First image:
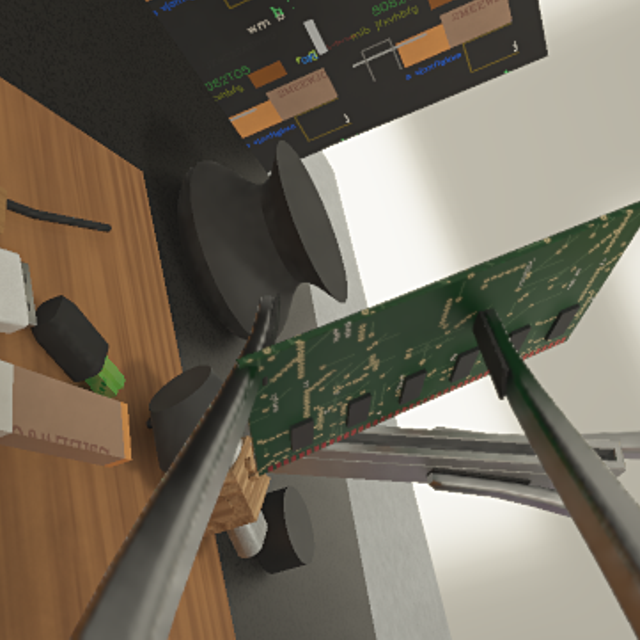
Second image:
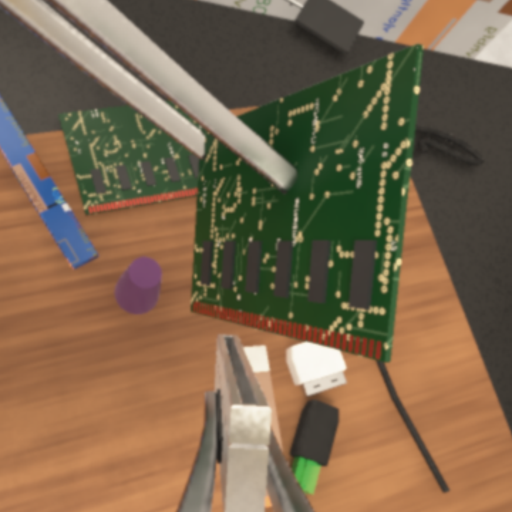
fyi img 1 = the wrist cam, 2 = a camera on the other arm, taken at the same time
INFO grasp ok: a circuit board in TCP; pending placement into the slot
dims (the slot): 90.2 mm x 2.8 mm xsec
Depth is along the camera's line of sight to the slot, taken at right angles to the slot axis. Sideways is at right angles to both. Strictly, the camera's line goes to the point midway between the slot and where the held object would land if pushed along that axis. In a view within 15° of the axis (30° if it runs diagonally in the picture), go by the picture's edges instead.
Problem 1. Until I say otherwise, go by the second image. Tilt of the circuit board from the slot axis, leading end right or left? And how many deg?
Left, 1°

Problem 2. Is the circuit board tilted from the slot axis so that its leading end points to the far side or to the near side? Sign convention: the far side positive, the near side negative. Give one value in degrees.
0

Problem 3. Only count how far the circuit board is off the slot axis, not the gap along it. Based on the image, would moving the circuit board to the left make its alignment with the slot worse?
No

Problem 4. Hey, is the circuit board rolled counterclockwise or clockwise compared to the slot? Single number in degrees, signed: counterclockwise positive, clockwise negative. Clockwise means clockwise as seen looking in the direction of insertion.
27

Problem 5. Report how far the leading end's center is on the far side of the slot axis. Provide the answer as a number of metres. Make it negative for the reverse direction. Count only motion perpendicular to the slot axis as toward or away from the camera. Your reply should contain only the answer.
0.005

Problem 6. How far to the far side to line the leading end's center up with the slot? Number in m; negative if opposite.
-0.005

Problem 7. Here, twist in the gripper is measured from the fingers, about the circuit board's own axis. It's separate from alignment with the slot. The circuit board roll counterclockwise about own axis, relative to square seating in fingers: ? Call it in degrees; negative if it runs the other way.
27
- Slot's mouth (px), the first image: (435, 442)
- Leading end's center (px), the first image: (420, 402)
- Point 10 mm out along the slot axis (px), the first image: (441, 429)
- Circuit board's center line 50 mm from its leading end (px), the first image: (453, 302)
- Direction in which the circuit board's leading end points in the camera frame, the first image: [0.01, 0.61, 0.79]
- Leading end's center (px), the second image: (264, 330)
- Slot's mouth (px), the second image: (235, 359)
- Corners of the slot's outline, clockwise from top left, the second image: (224, 335), (232, 336), (257, 402), (242, 401)
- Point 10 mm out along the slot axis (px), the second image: (238, 322)
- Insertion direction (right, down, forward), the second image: [-0.05, 0.99, 0.13]
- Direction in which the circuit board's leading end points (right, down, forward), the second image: [-0.05, 0.99, 0.13]
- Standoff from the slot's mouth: 0.007 m
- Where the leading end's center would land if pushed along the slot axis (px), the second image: (262, 357)
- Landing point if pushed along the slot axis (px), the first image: (416, 413)
